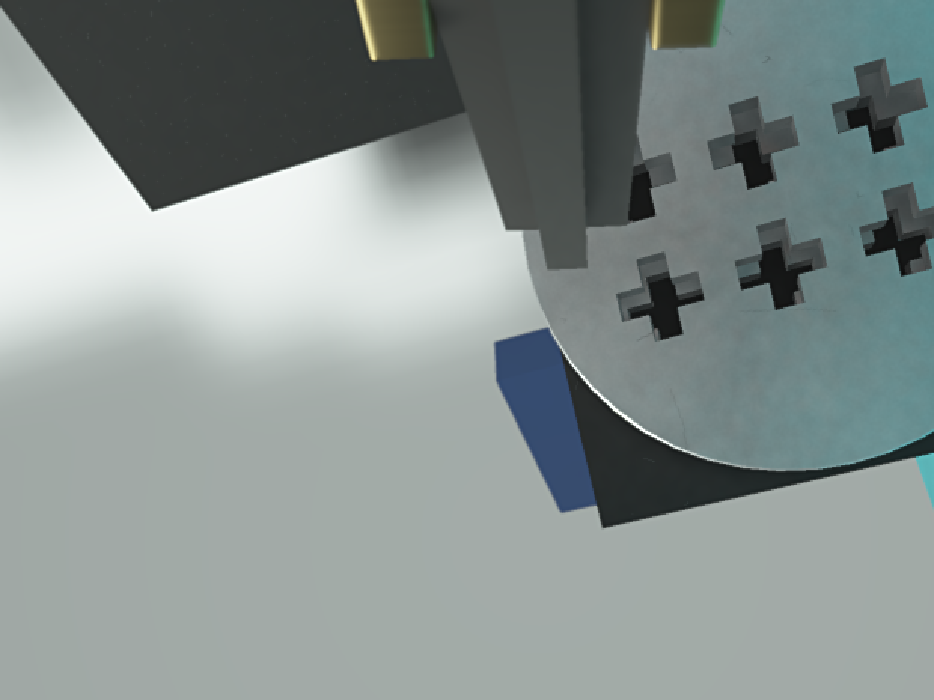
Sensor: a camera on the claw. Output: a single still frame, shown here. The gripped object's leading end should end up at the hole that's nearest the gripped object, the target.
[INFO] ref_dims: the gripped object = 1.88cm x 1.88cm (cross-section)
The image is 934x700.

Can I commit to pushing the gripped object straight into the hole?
No. Tilt the gripped object's rear end 8° left and 2° down in the image, pivoting on its tip. Turn it 11° counterclockwise, as seen from its rear end. Shift the gripped object 8 mm right and 1 mm down in the image. Then slide it straight in.
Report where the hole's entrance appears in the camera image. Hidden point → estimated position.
(659, 296)
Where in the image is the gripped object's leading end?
(565, 209)
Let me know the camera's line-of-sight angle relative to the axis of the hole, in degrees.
10°
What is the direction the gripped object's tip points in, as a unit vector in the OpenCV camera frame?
[0.05, -0.02, 1.00]
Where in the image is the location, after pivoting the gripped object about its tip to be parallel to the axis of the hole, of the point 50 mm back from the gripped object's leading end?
(489, 100)
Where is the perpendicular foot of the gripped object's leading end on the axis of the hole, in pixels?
(618, 215)
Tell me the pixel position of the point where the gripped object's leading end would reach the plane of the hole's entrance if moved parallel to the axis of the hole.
(623, 292)
